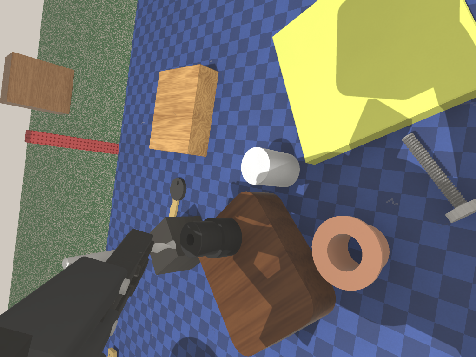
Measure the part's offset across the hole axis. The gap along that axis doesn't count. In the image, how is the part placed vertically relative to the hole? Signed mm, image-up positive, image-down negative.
-2 mm
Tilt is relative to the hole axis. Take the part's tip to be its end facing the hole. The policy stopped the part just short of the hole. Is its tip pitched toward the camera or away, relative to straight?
Its tip is pitched away from the camera.
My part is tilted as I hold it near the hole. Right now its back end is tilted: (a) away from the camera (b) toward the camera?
b
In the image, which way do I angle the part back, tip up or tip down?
Tip down
